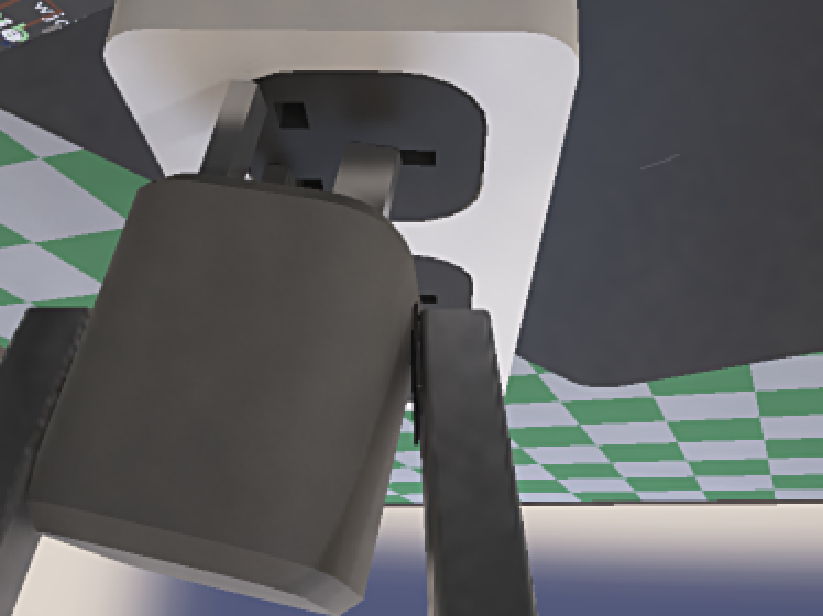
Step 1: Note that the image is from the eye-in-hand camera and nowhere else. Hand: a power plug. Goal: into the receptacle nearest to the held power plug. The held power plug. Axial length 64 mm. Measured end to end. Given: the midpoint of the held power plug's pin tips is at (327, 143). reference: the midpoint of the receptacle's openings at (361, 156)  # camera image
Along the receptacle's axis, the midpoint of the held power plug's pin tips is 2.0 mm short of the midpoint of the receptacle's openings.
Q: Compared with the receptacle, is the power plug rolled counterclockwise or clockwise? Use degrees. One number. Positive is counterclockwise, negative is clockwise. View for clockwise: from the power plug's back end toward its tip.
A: +3
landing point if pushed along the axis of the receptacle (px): (328, 132)
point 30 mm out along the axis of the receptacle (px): (346, 334)
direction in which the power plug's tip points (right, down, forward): [0.23, -0.89, 0.38]
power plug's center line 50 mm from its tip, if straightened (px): (292, 474)
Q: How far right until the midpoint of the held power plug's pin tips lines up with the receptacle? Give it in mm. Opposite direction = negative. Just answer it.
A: +5.4
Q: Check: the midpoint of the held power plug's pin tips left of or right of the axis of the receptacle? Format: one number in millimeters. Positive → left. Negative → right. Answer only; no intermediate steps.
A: +5.4
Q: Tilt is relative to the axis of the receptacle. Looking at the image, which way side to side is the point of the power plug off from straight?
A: Right
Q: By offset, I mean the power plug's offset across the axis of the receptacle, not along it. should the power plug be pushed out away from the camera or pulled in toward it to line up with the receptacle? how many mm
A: pushed out away from the camera, 6.0 mm
